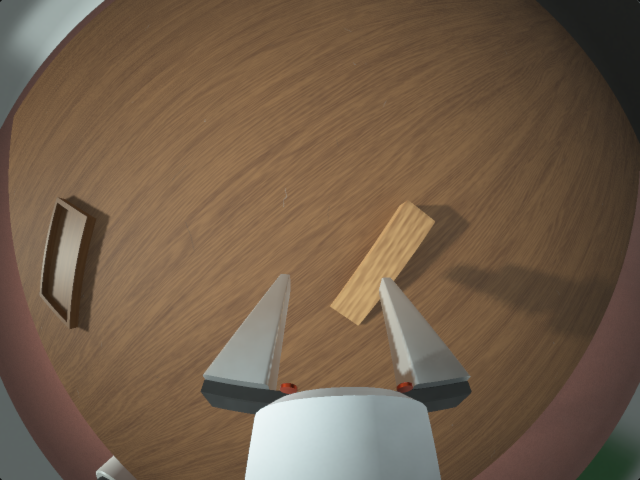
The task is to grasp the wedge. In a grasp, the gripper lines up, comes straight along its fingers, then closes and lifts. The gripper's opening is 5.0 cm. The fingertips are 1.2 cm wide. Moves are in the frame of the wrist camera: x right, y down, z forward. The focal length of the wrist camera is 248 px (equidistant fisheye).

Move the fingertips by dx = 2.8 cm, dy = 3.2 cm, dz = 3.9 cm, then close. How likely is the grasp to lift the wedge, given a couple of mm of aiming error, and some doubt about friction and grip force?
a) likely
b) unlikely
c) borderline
b

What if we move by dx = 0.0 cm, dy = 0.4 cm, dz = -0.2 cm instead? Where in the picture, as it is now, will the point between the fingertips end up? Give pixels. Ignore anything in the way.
[336, 291]

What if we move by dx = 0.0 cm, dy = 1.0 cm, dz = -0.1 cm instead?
[335, 302]
